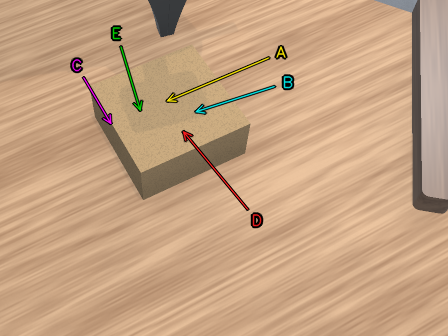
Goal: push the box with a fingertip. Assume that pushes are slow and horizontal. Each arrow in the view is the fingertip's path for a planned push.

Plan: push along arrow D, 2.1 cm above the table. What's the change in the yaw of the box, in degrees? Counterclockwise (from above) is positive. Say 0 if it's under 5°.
0
